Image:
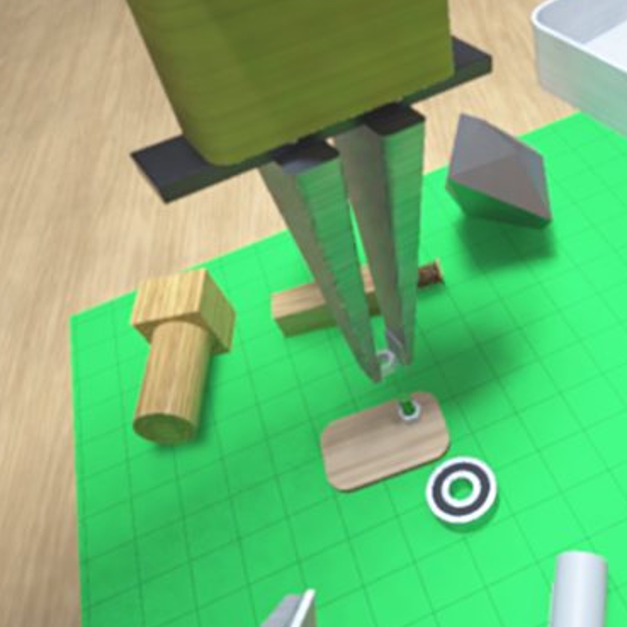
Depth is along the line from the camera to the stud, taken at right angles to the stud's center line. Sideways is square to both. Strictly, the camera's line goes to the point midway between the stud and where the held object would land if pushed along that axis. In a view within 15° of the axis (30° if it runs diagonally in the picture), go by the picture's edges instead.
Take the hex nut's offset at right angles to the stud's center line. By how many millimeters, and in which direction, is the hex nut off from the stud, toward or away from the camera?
3.8 mm away from the camera

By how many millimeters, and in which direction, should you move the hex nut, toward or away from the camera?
3.8 mm toward the camera
